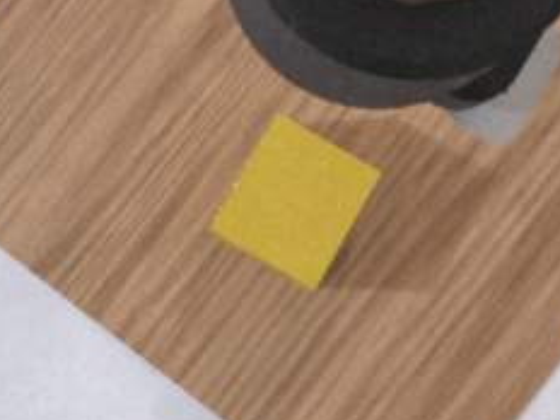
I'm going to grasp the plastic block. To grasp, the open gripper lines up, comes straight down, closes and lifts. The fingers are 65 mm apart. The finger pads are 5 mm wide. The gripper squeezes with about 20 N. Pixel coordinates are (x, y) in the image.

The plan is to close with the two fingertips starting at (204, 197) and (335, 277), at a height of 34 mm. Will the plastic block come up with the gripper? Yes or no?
Yes
